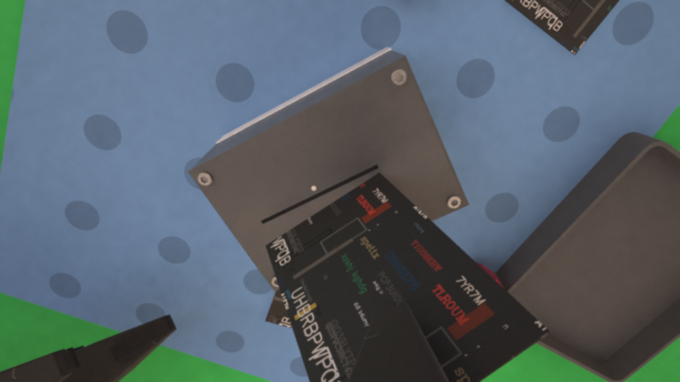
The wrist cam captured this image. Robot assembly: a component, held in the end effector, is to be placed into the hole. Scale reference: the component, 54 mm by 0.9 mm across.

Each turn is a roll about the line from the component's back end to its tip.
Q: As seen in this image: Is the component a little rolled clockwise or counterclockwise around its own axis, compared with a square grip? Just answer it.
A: Counterclockwise
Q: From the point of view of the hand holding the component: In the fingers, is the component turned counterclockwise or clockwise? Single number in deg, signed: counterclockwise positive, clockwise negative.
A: 1.8
